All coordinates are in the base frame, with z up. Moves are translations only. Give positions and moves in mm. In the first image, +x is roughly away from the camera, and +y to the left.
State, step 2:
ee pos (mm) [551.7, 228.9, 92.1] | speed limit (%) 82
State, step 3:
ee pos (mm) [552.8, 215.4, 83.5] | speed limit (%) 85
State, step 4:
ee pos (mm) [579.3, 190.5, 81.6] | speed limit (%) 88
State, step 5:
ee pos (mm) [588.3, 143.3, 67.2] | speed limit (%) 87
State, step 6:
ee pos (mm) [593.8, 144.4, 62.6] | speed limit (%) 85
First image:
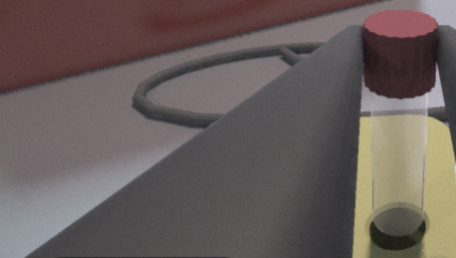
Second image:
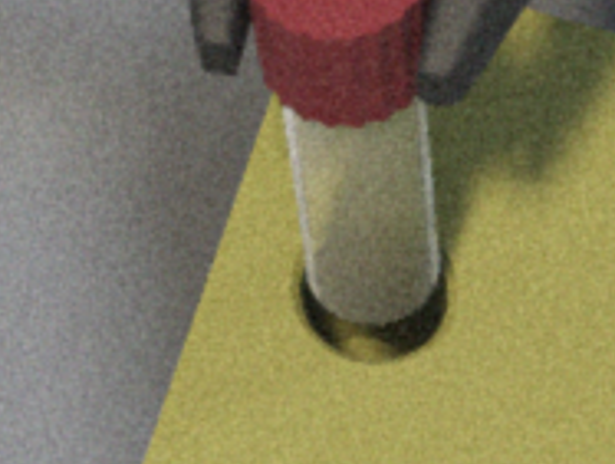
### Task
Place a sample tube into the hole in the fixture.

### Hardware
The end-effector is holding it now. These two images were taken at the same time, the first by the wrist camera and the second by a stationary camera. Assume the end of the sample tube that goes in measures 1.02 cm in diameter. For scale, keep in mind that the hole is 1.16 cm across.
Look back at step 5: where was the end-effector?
[588.3, 143.3, 67.2]

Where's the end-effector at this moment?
[593.8, 144.4, 62.6]

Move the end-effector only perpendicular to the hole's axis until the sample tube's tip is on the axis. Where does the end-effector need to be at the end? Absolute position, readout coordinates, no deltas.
[594.2, 144.7, 62.6]

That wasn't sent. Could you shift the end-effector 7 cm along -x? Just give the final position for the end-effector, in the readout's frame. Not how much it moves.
[523.8, 144.4, 62.6]
